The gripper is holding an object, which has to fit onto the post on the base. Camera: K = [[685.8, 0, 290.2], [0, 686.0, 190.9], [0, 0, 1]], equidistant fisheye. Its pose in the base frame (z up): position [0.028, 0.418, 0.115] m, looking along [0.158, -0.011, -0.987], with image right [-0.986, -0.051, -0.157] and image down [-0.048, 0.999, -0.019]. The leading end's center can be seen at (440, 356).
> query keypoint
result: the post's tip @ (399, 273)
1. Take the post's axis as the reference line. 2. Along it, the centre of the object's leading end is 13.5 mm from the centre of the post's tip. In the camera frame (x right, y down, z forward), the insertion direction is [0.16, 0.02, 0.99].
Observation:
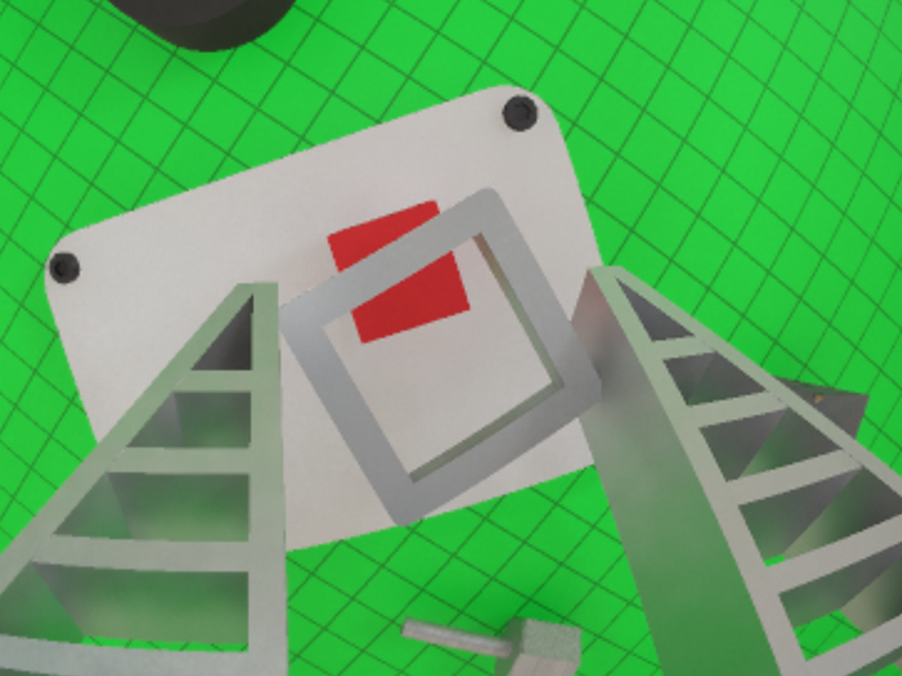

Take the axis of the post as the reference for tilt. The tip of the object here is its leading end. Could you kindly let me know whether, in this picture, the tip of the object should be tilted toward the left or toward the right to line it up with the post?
The tip should be tilted toward the right.

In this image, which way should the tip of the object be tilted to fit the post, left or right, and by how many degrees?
Right, 10 degrees

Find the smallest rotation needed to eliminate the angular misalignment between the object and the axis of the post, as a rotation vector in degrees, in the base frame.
[-8, 9, 0]

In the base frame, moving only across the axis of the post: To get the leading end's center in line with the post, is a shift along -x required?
no

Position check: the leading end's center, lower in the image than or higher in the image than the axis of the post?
lower

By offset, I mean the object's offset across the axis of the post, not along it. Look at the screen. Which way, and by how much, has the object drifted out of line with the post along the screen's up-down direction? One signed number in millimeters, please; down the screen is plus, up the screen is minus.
+8 mm

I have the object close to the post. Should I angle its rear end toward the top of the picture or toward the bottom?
Bottom

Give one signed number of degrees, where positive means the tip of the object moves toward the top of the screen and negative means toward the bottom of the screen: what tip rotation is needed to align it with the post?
7

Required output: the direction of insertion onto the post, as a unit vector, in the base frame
[0.00, 0.00, -1.00]

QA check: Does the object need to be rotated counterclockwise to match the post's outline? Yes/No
No

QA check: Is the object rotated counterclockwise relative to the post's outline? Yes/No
Yes

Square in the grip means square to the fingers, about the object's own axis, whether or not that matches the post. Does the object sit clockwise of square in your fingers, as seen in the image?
No
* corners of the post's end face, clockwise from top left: (326, 236), (435, 199), (470, 309), (361, 344)
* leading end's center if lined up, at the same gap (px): (398, 285)
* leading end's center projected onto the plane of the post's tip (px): (434, 333)
